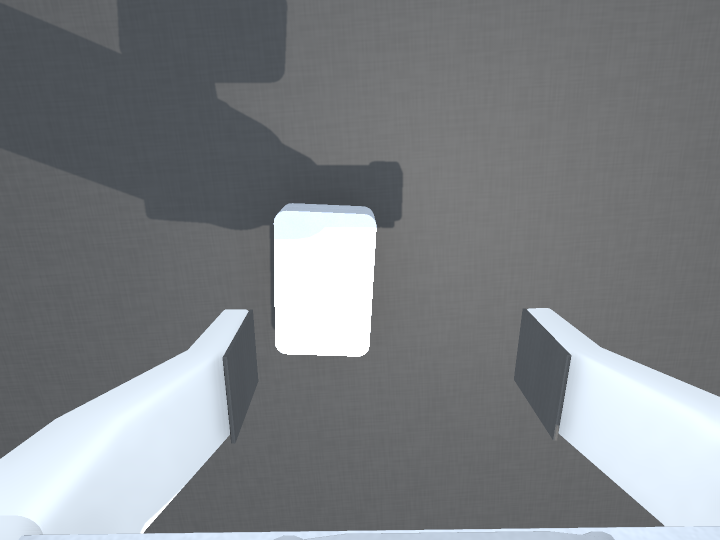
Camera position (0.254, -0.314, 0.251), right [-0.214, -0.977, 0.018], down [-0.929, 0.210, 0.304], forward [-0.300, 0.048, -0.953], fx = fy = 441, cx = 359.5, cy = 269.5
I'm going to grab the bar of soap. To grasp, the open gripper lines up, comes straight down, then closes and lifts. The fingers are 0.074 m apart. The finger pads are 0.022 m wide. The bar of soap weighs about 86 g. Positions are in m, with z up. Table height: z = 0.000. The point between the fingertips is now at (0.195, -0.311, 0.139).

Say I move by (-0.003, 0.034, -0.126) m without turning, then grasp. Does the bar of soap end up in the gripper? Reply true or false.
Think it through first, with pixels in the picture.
Open fingertips: (245, 257) and (378, 257)
Their height above the table: 0.013 m
Way in: clear.
The fingers overlap it by 0.011 m from their tips.
Width at the pads: 0.053 m
Once gripped, the pads press on it head-on.
Weight: about 86 g
Center of mass: (325, 280), 0.014 m horizontally from the middle of where it's gripped
The pads can hold that.
Answer: true
